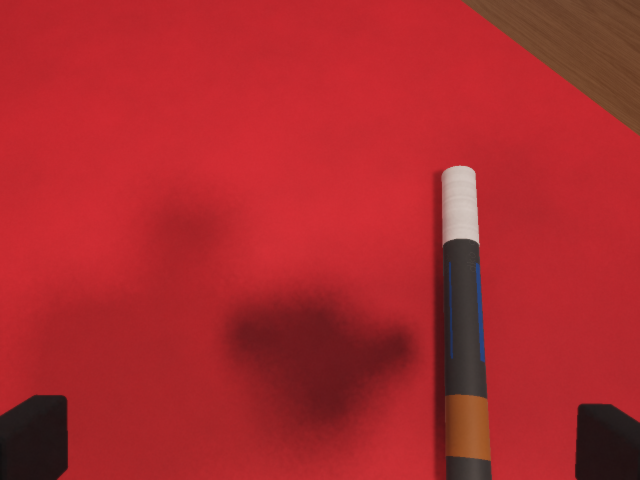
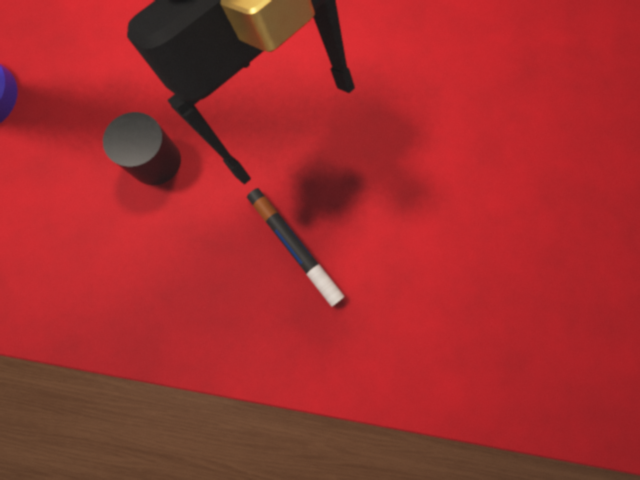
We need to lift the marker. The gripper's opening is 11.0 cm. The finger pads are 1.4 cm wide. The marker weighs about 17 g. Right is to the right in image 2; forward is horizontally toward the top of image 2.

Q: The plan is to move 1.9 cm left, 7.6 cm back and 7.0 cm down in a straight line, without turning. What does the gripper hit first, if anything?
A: Nothing
